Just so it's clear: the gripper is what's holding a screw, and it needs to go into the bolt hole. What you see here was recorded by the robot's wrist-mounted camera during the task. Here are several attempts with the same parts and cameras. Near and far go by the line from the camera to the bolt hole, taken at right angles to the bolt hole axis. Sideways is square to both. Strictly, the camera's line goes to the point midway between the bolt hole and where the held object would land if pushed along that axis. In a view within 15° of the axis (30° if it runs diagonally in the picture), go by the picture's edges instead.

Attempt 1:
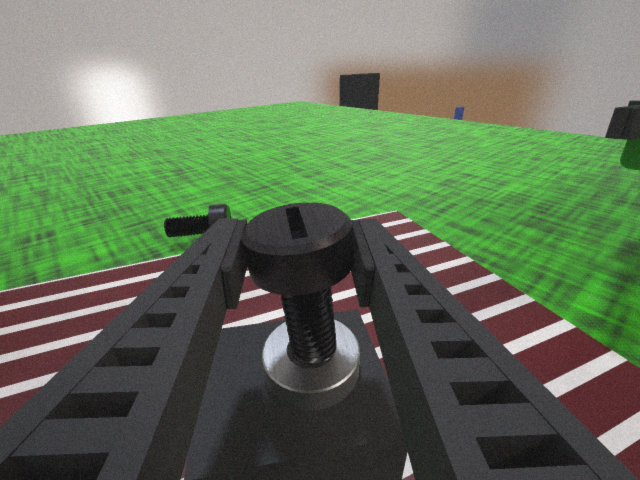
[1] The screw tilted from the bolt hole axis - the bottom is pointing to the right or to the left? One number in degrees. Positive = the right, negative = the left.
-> +4
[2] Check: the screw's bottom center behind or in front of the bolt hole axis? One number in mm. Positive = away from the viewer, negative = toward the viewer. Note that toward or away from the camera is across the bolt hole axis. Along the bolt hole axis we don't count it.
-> -1
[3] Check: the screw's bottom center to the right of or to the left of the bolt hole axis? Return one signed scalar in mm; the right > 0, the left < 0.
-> +1
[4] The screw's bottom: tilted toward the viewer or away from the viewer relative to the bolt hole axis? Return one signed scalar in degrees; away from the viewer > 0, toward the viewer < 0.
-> -1
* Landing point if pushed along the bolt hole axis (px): (314, 351)

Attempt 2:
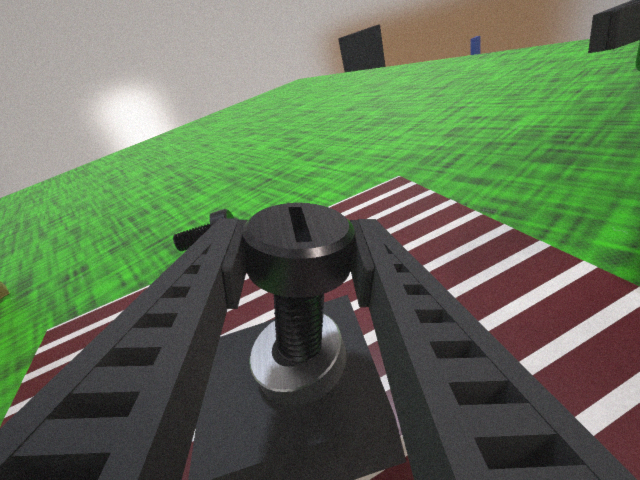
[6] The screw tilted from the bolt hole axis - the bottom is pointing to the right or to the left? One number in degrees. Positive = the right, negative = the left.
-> -17
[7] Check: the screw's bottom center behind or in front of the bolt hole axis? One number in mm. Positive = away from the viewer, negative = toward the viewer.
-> -2
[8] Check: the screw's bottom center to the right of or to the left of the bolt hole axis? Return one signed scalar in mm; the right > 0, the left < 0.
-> +1
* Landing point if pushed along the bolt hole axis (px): (300, 349)

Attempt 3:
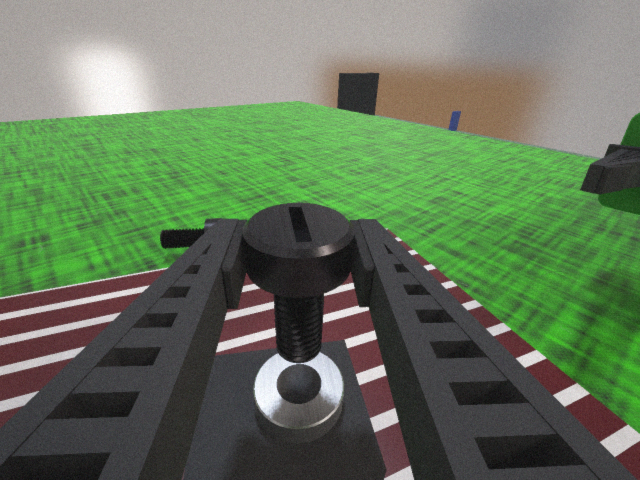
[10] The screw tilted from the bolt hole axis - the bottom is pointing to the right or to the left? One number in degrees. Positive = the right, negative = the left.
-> 0
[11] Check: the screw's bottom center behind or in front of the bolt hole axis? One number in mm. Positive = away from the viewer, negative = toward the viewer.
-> 0
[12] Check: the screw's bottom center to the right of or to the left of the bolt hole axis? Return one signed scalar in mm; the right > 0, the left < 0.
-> 0
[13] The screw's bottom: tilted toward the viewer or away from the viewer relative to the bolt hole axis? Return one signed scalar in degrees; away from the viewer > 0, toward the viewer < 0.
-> 0
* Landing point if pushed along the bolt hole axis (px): (299, 382)

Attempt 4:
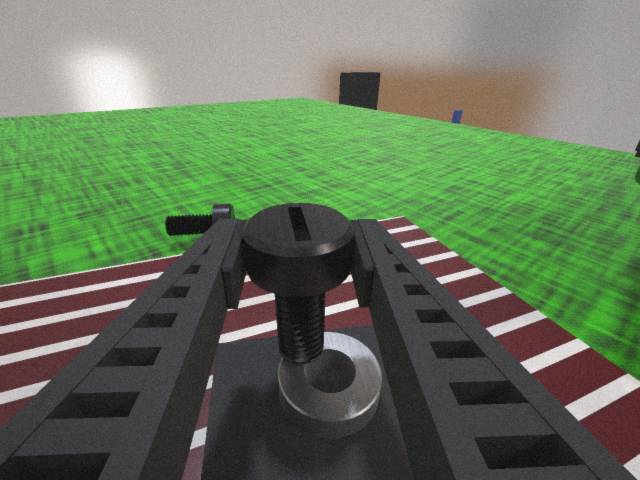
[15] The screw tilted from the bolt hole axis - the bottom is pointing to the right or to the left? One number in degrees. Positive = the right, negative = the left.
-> +1
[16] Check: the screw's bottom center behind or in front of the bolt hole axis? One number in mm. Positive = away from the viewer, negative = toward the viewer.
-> +5
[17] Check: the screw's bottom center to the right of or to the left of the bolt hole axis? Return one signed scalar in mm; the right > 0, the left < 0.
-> -7
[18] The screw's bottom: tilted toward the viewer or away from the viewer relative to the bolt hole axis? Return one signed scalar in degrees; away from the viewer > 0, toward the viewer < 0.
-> 0
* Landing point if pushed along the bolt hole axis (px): (301, 351)

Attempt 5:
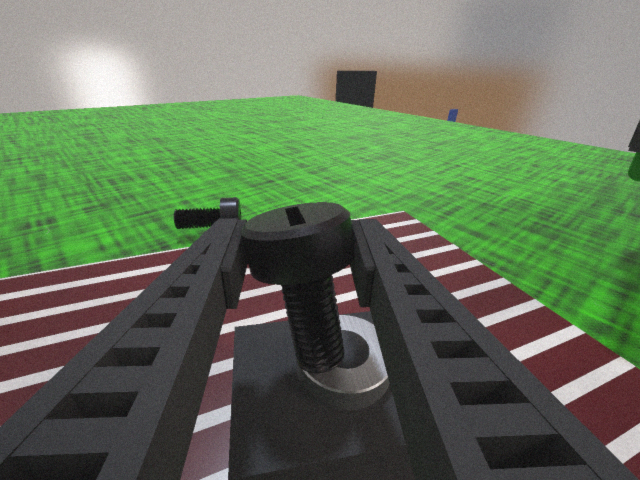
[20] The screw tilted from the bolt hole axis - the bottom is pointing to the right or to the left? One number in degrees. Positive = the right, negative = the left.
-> +12
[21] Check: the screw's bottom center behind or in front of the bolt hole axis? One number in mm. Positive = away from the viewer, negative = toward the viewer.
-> -6
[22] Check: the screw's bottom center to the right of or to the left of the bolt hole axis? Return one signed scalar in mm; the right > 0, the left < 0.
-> -6
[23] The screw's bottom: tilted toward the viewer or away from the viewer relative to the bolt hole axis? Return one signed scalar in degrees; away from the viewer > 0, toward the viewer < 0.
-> -10
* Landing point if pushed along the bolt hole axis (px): (320, 365)

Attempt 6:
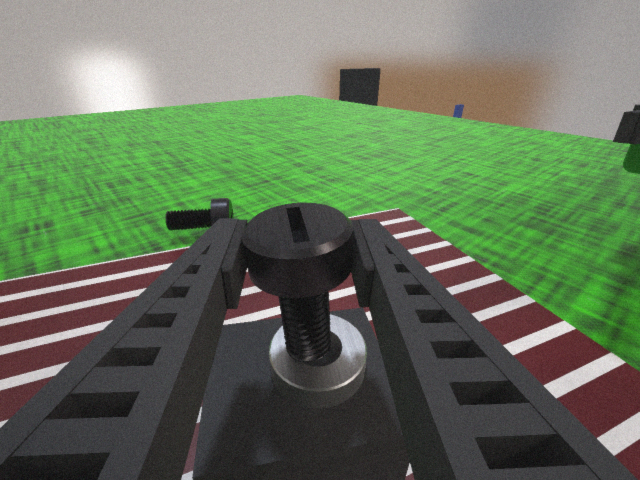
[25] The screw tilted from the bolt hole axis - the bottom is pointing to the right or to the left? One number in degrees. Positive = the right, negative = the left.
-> +3
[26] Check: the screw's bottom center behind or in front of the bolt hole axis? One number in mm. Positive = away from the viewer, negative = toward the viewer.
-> 0
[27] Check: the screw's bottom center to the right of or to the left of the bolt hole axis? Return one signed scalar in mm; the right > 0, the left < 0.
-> -2
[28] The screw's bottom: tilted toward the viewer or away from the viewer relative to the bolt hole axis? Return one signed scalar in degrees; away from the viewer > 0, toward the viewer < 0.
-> 0
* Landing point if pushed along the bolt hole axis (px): (308, 347)

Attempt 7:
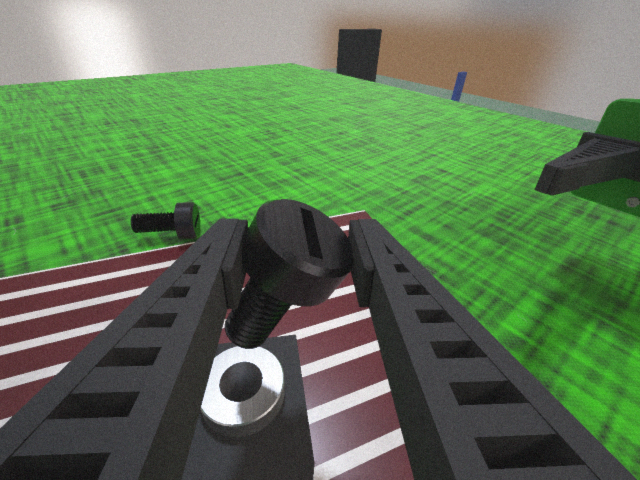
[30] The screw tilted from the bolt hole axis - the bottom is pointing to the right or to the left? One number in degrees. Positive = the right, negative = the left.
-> -26
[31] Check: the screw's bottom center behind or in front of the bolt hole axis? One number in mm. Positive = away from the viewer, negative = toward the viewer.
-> 0
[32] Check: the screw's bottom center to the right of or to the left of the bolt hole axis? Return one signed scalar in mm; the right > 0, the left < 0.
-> +4
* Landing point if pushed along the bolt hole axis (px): (252, 376)

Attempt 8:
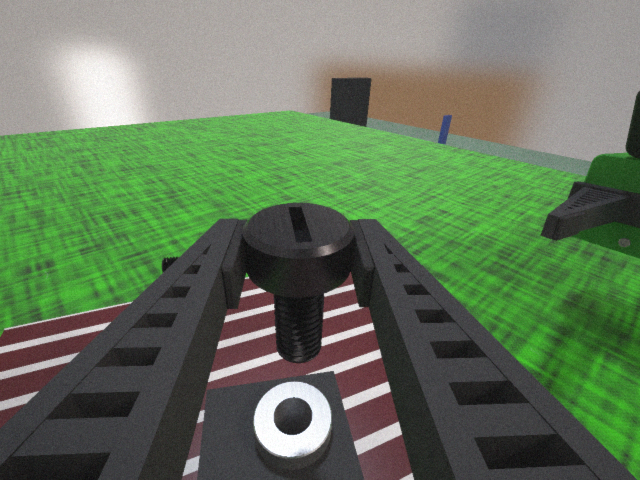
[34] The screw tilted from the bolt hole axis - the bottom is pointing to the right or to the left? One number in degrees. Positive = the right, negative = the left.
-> 0
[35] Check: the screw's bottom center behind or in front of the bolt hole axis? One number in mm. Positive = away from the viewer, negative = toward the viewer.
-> -4
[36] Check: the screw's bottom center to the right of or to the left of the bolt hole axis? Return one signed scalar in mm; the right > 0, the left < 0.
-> +2
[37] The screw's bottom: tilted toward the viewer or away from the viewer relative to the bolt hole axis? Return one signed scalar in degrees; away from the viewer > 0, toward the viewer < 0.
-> 0
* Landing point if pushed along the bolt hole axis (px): (298, 425)
